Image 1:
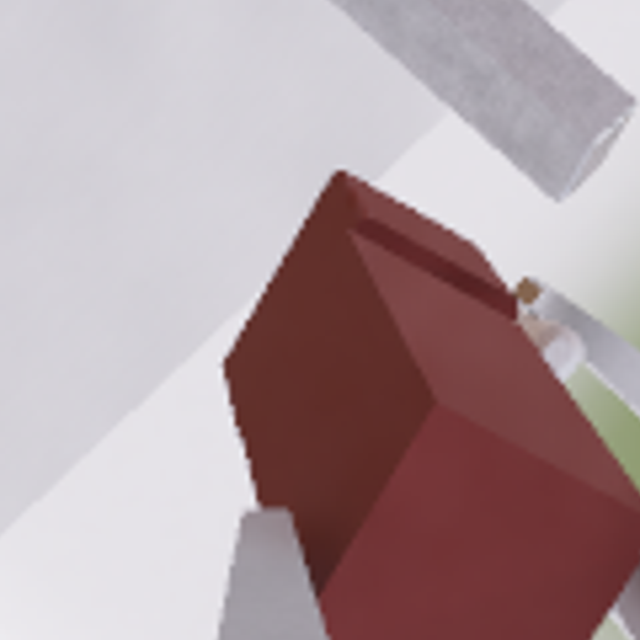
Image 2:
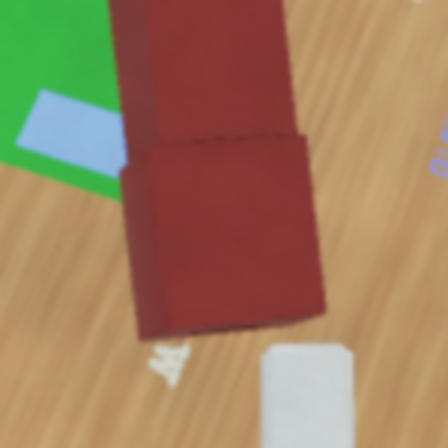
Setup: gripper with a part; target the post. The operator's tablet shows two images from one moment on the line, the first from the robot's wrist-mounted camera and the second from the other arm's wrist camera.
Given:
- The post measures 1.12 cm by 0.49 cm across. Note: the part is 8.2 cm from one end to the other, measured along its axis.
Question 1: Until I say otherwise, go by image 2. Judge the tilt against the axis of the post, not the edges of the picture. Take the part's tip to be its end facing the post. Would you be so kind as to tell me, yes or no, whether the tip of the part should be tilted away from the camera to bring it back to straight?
No
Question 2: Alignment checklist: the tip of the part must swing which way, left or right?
left
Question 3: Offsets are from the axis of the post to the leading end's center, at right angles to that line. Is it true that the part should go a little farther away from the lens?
No
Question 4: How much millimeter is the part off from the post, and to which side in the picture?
9.6 mm to the left
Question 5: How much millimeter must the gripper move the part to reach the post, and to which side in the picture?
9.6 mm to the right
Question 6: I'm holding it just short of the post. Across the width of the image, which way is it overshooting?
To the left.
